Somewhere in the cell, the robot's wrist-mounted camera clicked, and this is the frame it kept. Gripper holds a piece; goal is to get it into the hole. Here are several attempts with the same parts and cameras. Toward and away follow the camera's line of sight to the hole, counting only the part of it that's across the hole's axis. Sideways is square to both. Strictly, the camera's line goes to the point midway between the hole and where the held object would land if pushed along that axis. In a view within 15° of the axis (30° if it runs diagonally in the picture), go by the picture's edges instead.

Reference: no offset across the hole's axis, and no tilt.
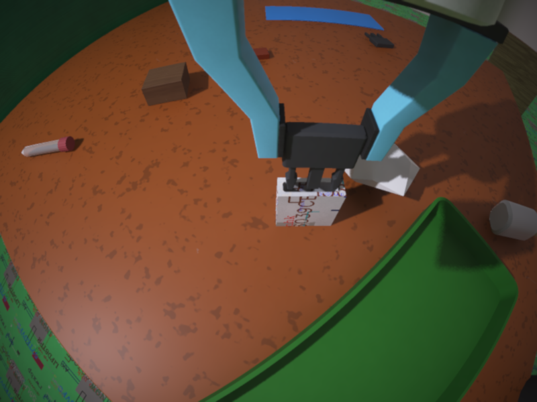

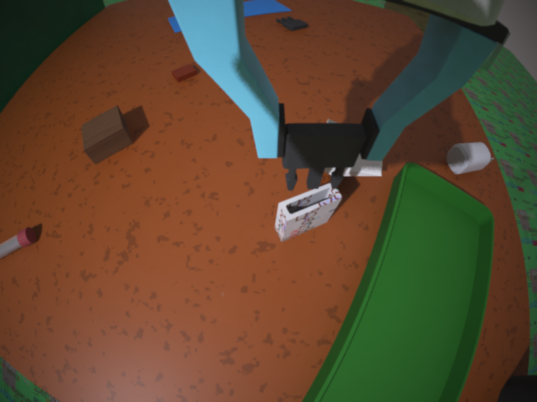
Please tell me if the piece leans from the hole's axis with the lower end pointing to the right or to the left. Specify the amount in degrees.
Right, 3°
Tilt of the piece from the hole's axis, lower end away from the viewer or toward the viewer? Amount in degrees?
Toward, 1°
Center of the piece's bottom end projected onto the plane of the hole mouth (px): (307,197)
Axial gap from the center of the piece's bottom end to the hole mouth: 12.4 mm

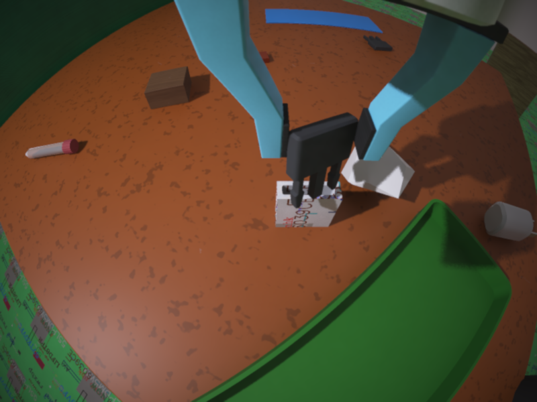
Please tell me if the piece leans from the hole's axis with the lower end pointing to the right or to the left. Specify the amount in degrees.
Right, 4°
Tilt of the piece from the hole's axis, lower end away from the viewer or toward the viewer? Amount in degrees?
Toward, 12°
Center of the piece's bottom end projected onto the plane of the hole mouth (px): (311,203)
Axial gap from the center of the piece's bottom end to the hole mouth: 8.0 mm

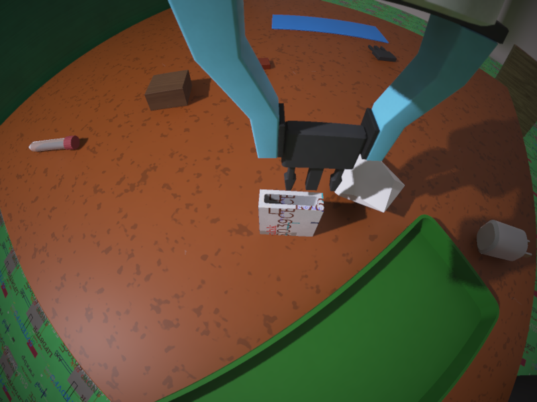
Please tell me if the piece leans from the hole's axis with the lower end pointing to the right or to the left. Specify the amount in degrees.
Left, 1°
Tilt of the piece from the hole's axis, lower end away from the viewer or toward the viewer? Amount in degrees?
Toward, 1°
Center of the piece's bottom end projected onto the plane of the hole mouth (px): (307,199)
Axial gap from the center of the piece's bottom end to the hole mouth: 11.5 mm

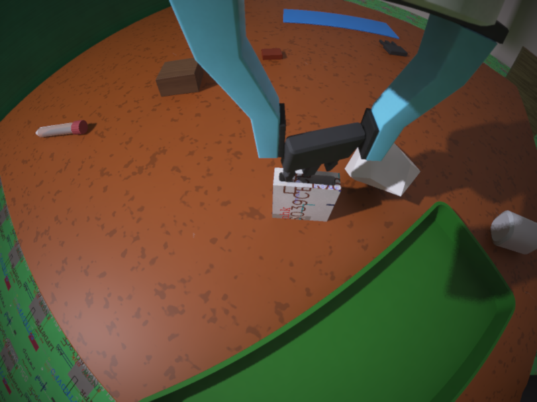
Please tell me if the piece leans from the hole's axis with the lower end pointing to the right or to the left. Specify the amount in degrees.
Left, 7°
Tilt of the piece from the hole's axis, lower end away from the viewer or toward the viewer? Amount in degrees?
Away, 16°
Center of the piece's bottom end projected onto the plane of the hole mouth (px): (307,174)
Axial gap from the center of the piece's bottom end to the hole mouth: 1.7 mm

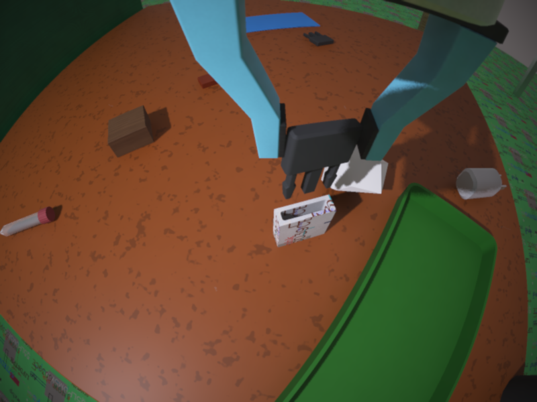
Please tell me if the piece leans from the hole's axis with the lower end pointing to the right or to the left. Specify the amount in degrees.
Left, 3°
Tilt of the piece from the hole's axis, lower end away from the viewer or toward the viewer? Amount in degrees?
Toward, 7°
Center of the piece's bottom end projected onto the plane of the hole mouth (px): (301,210)
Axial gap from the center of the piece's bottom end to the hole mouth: 22.0 mm

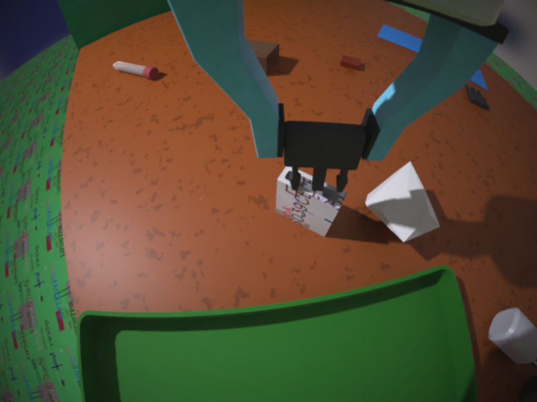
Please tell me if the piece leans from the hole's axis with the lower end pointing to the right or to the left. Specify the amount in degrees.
Right, 5°
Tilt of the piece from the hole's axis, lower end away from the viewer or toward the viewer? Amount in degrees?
Toward, 1°
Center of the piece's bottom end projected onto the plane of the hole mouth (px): (316,189)
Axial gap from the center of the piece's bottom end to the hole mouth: 1.2 mm

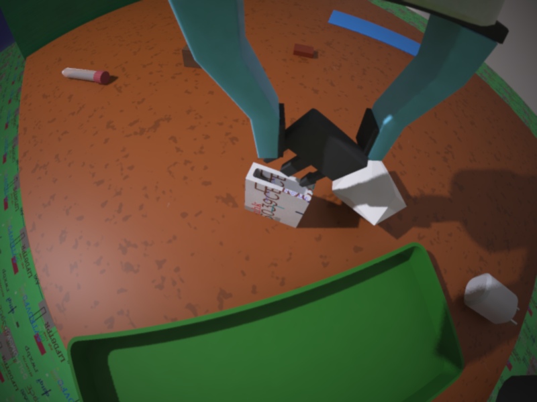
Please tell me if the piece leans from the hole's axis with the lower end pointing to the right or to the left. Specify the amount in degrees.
Left, 26°
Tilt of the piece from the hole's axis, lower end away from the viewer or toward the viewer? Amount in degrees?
Away, 4°
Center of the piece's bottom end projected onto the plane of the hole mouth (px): (282,178)
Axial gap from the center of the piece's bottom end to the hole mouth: 6.4 mm
